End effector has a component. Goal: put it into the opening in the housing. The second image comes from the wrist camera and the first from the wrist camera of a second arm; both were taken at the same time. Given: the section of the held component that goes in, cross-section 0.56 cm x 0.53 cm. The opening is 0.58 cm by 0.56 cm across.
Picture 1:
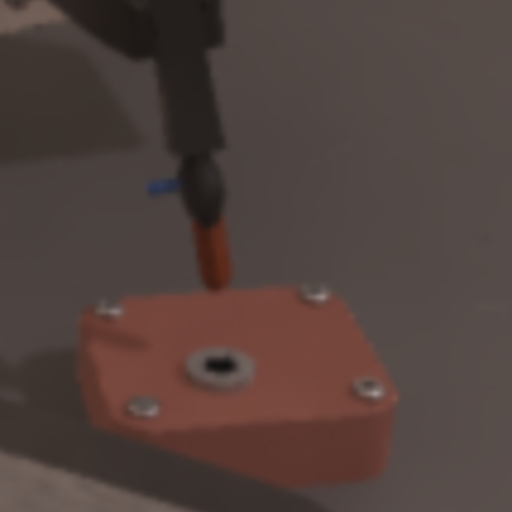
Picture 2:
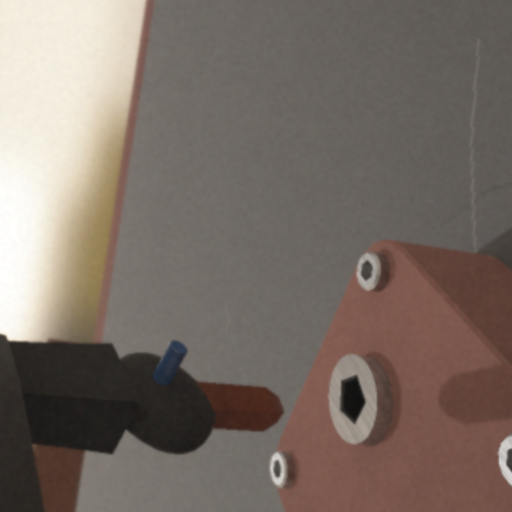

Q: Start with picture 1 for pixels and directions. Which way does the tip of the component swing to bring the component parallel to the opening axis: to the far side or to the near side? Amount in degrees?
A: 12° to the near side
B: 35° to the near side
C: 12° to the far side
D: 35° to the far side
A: C
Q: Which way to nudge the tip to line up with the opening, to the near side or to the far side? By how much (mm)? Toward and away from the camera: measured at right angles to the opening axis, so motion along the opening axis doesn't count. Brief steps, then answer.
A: Picture 1: tip at (217, 289), opening at (220, 365)
Picture 2: tip at (275, 408), opening at (351, 398)
Let g be the gap along the axis, d the offset away from picture 1's camera, and s the offset to the right in picture 1
s ≈ -1.1 mm
In picture 1 it looks 12.6 mm out along the axis: 0.86 g + 0.51 d = 12.6
In picture 2 it looks 8.9 mm out along the axis: 0.87 g - 0.29 d + 0.4 s = 8.9
Solving: g = 12.1 mm, d = 4.2 mm
Answer: 4.2 mm to the near side
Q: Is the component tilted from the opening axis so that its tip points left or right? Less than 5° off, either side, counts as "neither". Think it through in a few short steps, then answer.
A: Tip at (217, 289)
30 mm back along its center line: (190, 114)
If it were straight, that would be at (224, 124)
The difference has a component of 35.1 px left
At about 6.21 px/mm, that's 35.1 / 6.21 = 5.7 mm
Its tail end leans asin(5.7 / 30) = 11° that way, so its tip points right
Answer: right
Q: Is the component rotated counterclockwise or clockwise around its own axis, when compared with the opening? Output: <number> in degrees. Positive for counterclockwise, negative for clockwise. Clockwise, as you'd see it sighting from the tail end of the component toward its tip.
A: -2
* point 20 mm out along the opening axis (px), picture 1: (225, 260)
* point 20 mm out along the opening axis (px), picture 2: (208, 376)
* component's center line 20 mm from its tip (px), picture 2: (142, 399)
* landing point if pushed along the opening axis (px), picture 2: (365, 422)
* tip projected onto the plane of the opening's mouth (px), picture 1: (214, 352)
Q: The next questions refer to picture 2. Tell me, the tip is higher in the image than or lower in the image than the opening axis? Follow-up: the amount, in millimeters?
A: 2.8 mm lower
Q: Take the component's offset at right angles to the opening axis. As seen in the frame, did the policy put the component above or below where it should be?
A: Below
